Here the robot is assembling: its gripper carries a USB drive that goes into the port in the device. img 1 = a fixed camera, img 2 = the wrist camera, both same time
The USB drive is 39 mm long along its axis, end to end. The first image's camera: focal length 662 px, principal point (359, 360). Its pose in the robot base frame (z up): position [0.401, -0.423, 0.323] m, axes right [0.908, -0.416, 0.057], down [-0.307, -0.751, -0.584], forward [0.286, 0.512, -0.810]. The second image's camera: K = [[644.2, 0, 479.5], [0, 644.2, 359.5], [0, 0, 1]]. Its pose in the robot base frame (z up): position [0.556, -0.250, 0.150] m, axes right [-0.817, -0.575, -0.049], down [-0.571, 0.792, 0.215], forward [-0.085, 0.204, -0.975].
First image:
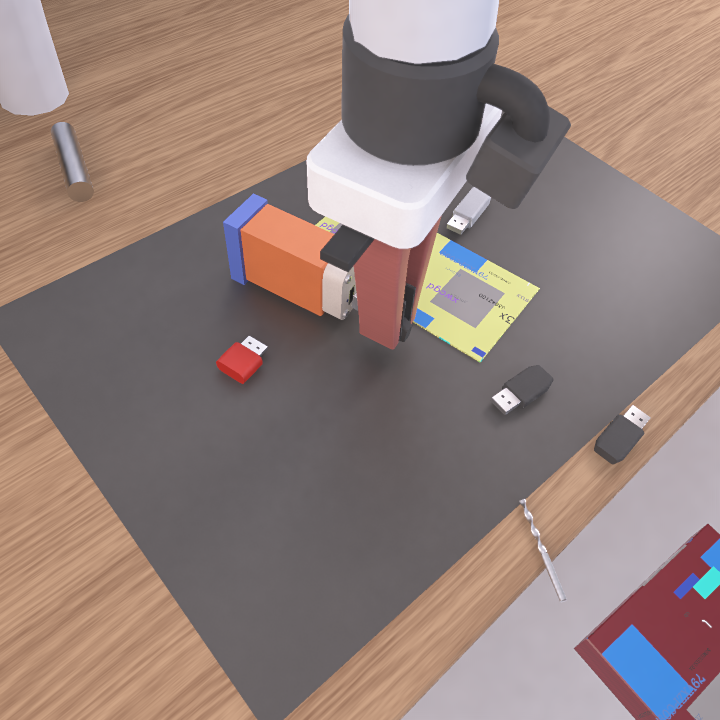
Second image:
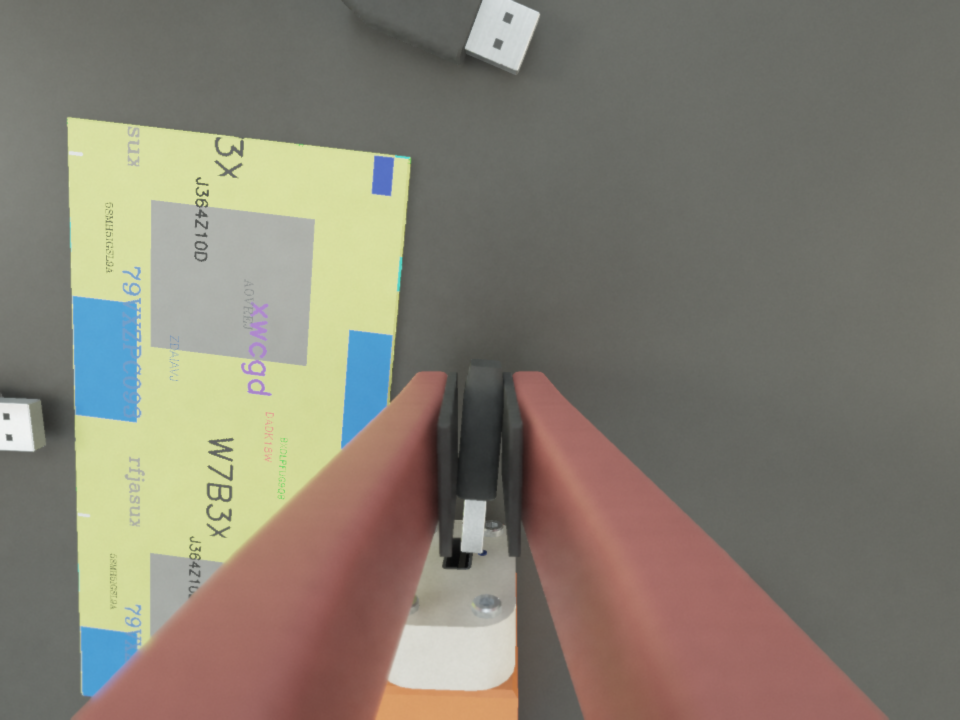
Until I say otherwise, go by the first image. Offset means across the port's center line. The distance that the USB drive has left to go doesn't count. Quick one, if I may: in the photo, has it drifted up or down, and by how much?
Down, 1.4 mm
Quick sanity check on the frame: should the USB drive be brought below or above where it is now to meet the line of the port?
Above
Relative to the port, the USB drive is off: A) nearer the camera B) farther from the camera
A
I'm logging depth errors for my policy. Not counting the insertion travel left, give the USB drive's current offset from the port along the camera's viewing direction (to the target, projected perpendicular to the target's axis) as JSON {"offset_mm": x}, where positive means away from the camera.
{"offset_mm": -2.9}
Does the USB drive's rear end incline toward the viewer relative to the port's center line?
no
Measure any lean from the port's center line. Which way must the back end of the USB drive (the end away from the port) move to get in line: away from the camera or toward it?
Toward it
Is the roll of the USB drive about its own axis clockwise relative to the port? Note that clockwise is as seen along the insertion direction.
no
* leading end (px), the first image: (354, 298)
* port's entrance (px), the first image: (351, 295)
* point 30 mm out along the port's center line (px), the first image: (394, 315)
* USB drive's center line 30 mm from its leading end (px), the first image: (395, 325)
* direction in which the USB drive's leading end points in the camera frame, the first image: [-0.81, -0.55, 0.21]
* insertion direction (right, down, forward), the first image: [-0.86, -0.44, 0.25]
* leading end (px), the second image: (471, 541)
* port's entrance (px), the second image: (458, 553)
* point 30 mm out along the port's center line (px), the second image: (457, 422)
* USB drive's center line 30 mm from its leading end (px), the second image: (482, 405)
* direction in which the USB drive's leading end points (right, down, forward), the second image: [-0.08, 0.99, 0.11]
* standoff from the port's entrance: 0.36 cm
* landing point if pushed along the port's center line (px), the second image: (471, 556)
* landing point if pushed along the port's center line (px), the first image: (349, 296)
